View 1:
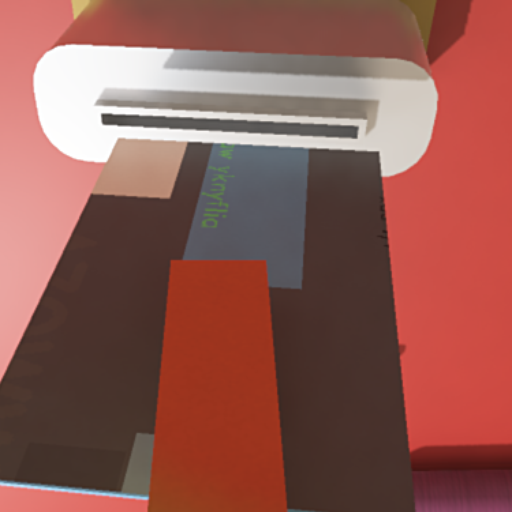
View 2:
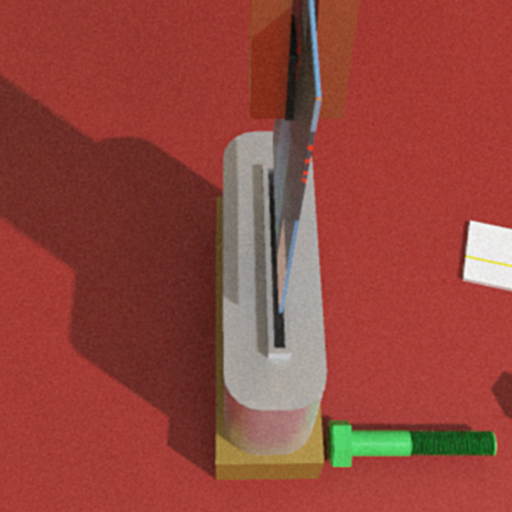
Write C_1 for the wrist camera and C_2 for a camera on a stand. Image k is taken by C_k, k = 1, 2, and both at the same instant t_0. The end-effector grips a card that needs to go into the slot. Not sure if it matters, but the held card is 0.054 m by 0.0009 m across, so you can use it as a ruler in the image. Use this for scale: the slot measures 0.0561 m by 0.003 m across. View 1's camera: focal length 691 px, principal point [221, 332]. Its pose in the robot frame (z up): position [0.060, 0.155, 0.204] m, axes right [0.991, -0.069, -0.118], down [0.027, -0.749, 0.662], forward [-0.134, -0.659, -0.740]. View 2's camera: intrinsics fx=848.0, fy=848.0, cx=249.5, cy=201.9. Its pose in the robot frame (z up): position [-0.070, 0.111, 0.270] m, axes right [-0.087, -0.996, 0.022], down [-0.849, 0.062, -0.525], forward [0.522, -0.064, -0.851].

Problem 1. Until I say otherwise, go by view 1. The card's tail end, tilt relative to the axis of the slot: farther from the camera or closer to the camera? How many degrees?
Farther, 1°
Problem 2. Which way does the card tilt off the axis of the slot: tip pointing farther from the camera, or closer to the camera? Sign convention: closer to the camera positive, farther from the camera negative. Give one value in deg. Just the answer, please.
+1
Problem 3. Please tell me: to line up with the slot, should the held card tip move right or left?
Left
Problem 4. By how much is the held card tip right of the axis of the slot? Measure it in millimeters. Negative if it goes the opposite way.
+4.8
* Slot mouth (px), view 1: [227, 125]
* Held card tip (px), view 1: [246, 145]
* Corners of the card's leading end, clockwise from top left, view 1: [124, 137], [372, 150], [371, 154], [124, 141]
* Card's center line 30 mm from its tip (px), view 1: [230, 228]
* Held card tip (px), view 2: [277, 220]
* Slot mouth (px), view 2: [276, 252]
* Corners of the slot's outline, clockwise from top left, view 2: [267, 168], [277, 168], [285, 348], [274, 348]
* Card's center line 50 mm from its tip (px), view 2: [293, 105]
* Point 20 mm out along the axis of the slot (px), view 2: [279, 215]
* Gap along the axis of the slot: 8.9 mm
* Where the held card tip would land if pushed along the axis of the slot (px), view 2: [275, 236]
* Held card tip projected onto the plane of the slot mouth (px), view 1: [250, 126]
